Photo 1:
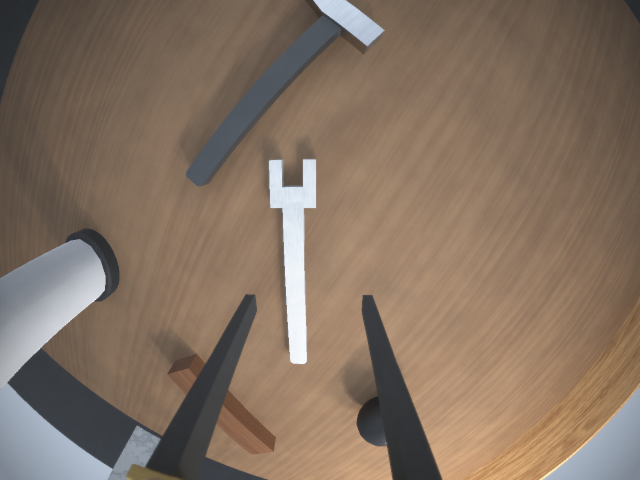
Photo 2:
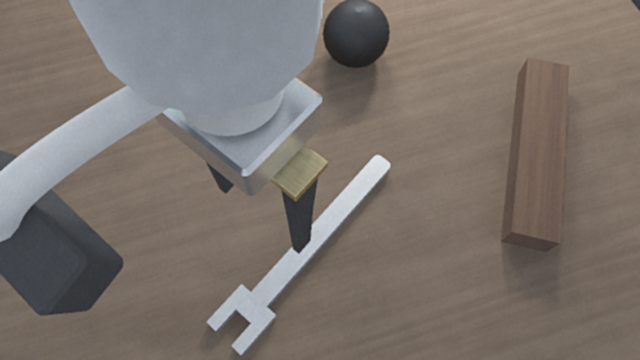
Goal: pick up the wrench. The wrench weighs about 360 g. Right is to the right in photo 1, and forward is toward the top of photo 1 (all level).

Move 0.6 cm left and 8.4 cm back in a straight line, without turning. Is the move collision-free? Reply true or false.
true
